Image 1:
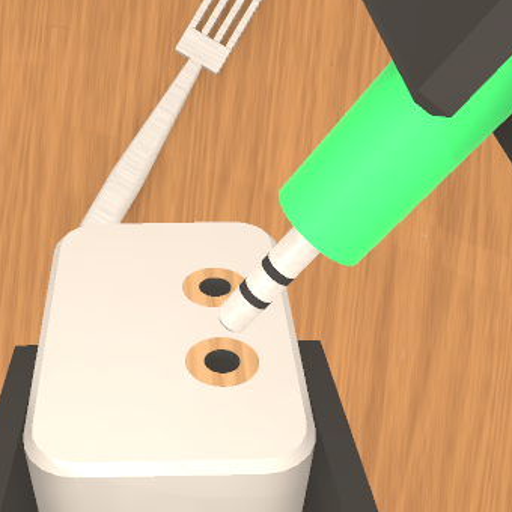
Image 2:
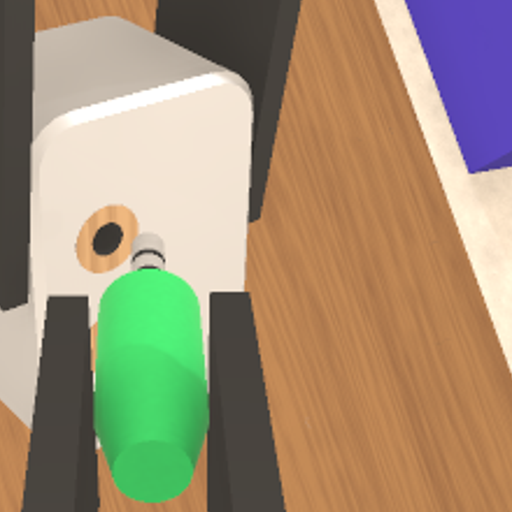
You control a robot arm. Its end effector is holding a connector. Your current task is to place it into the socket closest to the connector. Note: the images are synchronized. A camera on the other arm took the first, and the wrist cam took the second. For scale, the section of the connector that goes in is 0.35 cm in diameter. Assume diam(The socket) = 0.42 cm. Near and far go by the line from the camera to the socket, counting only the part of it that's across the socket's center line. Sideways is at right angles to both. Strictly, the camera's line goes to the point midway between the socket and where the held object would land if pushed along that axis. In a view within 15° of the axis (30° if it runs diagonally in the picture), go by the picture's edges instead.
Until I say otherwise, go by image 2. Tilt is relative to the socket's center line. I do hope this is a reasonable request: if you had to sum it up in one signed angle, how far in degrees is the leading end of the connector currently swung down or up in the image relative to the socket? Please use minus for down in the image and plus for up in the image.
+23°

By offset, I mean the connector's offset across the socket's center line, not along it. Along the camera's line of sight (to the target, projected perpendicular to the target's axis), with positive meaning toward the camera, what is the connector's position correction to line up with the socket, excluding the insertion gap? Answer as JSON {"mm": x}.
{"mm": -2}

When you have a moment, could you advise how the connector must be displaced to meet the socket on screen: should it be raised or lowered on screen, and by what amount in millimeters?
Lowered, 2 mm

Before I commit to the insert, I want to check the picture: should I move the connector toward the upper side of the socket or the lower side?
Move it toward the lower side in the picture.

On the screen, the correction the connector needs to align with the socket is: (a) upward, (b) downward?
(b) downward

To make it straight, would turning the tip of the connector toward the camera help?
Yes

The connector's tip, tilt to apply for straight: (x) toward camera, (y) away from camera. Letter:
x

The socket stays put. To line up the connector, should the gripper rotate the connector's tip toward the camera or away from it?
Rotate the tip 27° toward the camera.
